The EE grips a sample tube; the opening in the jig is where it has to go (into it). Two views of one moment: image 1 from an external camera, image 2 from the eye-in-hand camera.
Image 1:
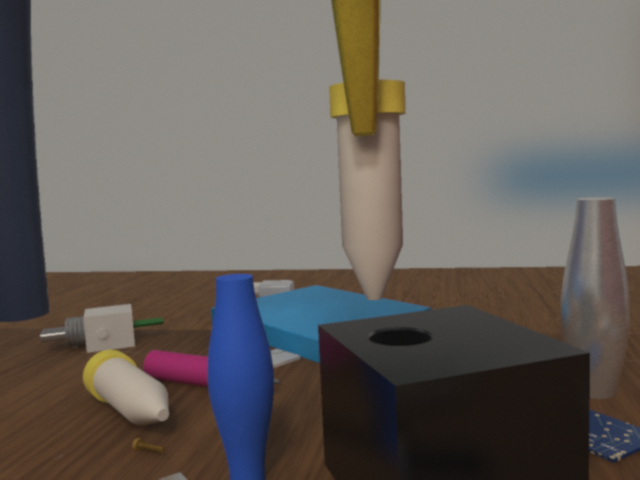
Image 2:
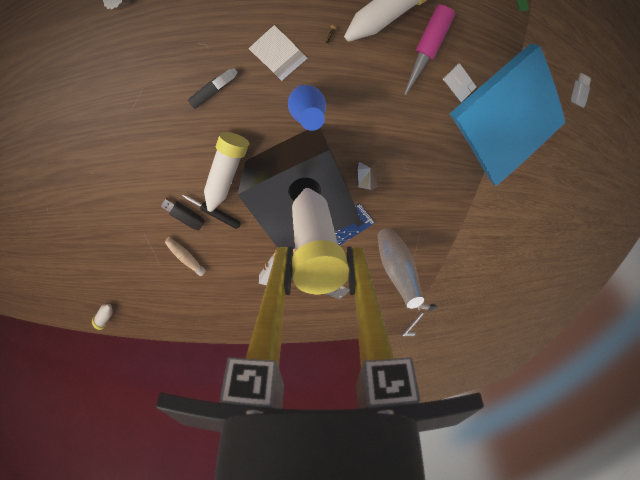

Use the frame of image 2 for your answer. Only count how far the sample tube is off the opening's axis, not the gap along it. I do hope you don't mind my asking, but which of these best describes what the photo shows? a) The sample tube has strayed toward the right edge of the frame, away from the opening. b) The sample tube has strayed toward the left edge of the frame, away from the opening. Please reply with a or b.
a
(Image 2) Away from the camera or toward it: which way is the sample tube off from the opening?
toward
